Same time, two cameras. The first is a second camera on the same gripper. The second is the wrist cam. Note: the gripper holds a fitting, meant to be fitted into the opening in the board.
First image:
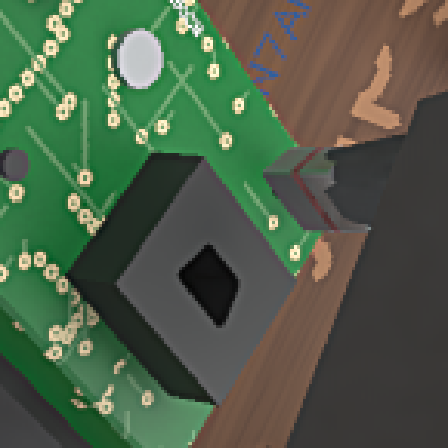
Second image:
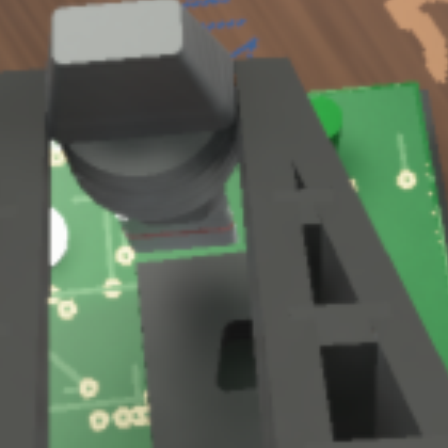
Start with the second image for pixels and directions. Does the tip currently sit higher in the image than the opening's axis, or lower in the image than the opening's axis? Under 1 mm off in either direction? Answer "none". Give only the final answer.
higher
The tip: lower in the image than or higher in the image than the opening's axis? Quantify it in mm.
higher, 9.1 mm
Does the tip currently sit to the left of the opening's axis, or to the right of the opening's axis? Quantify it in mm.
left, 8.0 mm
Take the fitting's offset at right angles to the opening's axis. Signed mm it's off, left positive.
8.0 mm
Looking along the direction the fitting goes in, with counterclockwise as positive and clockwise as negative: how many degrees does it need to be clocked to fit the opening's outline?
3°
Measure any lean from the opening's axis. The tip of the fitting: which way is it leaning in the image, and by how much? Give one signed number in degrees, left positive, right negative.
-6°
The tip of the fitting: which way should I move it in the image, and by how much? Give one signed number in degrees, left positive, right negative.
6°
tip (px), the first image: [294, 186]
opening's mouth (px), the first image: [212, 283]
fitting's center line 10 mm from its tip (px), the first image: [359, 185]
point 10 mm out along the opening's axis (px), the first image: [276, 292]
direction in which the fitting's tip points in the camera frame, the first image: [-0.76, 0.00, 0.65]
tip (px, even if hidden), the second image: [183, 219]
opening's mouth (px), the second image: [268, 351]
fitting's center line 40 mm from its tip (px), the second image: [126, 58]
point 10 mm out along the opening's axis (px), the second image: [272, 323]
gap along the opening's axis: 10.6 mm
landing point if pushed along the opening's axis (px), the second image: [183, 252]
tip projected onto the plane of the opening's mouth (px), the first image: [225, 179]
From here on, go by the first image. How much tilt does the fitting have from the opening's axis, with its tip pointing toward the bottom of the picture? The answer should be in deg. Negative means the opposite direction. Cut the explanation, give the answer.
4
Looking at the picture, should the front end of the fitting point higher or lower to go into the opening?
higher
